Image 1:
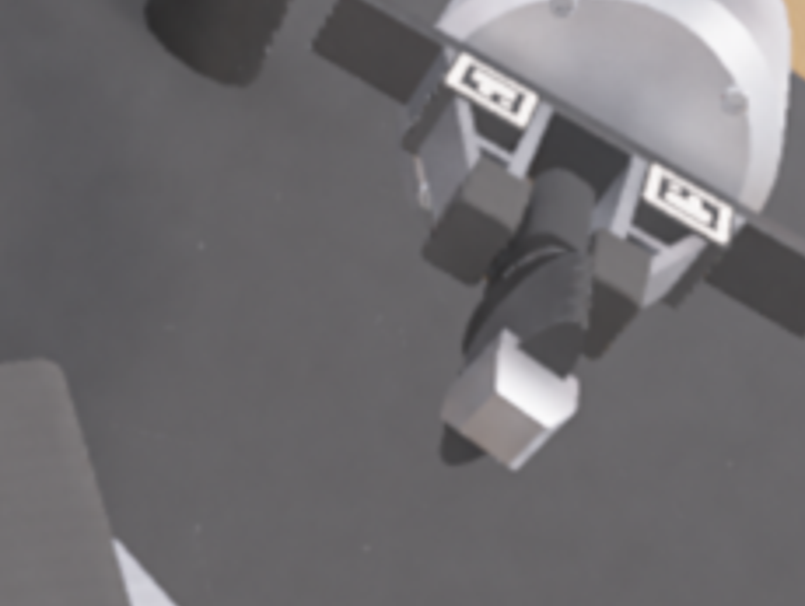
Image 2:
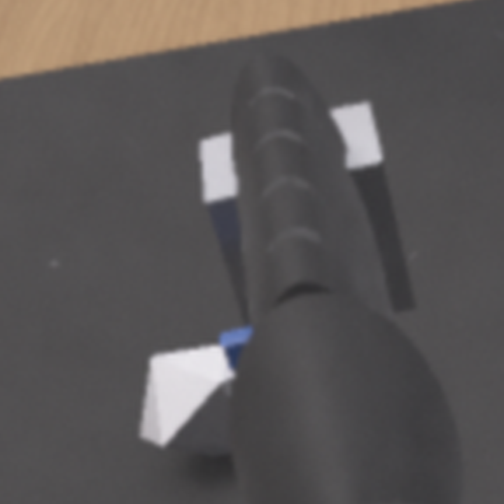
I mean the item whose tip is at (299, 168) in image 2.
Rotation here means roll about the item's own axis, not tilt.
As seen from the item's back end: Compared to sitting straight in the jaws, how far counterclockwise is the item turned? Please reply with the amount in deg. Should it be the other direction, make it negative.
+6
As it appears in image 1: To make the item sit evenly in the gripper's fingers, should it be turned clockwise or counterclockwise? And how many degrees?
6 degrees counterclockwise
